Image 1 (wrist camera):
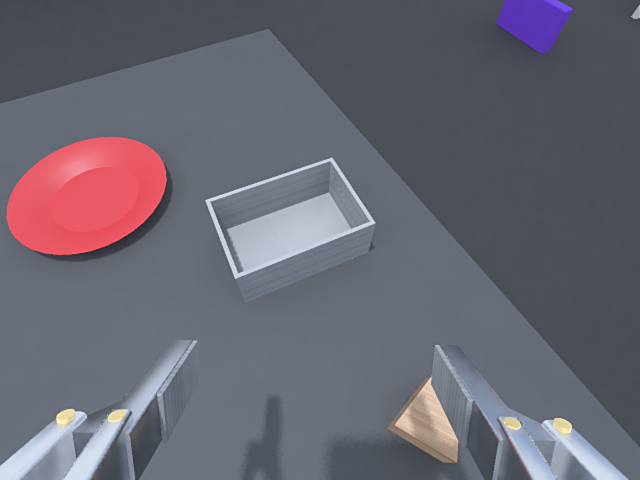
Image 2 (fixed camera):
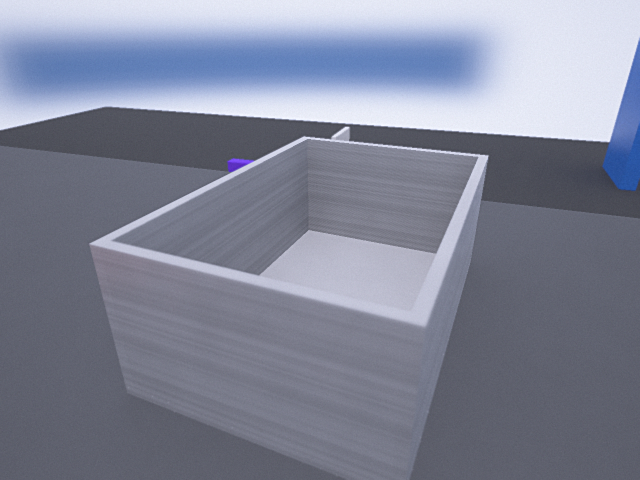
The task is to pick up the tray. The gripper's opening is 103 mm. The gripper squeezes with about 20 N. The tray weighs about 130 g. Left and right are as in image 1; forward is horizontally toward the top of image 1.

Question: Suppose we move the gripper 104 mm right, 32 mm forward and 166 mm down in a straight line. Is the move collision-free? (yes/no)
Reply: yes
